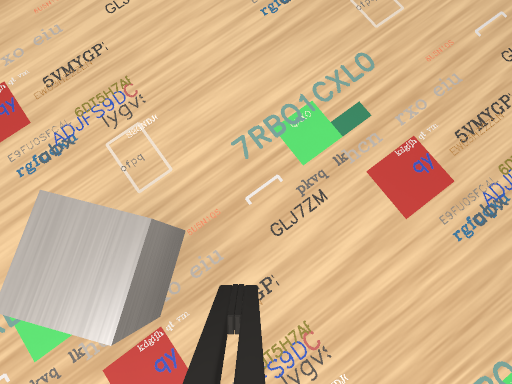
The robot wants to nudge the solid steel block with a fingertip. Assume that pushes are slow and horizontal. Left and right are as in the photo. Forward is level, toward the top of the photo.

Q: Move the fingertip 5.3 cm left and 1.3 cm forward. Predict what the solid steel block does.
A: It slides along with almost no turn.
